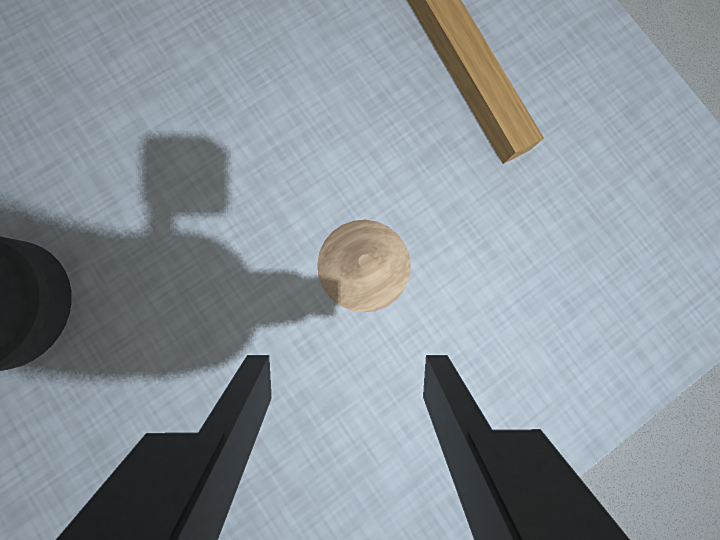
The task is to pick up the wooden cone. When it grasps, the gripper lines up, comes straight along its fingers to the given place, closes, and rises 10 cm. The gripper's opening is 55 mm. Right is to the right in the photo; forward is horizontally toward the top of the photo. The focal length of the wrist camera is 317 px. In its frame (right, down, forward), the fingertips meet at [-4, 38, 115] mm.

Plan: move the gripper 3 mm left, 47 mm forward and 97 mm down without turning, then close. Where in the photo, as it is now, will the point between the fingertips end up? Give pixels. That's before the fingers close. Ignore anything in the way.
[344, 273]

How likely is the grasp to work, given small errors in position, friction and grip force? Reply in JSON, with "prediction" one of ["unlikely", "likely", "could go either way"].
{"prediction": "unlikely"}

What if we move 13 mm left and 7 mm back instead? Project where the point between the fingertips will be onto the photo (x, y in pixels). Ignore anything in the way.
[312, 393]

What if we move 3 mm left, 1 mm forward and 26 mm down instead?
[341, 359]

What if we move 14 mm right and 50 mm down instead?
[376, 353]

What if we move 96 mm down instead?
[348, 342]
